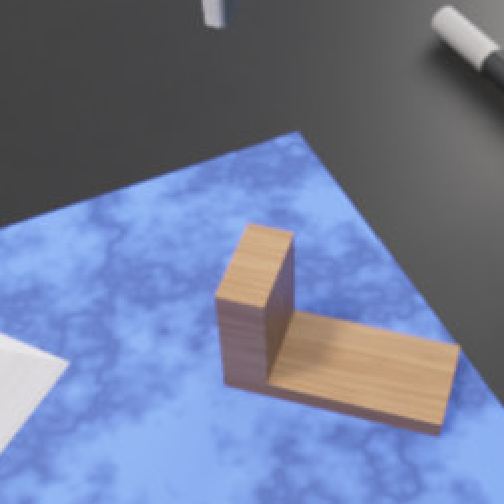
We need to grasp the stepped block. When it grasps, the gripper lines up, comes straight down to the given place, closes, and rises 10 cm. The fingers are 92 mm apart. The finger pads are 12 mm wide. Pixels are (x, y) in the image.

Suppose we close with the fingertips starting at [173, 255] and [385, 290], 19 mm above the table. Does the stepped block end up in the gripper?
No.
